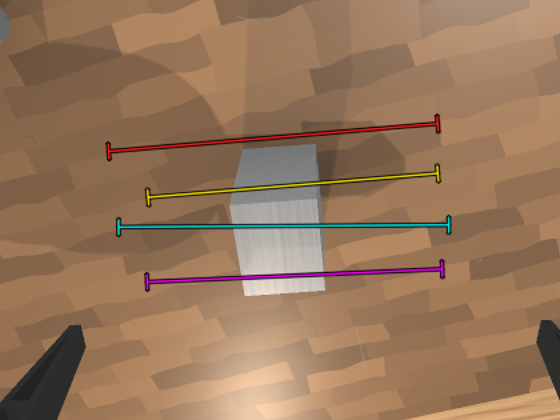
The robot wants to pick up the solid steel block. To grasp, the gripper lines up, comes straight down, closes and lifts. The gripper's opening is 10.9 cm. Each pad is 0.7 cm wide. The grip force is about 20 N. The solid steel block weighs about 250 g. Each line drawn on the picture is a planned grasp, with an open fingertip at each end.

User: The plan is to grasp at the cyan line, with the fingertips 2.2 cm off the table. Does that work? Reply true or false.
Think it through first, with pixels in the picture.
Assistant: Open fingertips: [118, 227] and [448, 224]
Way in: clear.
The fingers overlap it by 1.4 cm from their tips.
Width at the pads: 2.6 cm
Once gripped, the pads press on it head-on.
Weight: about 250 g
Center of mass: [281, 216], 0.1 cm horizontally from the middle of where it's gripped
The pads can hold that.
Answer: true
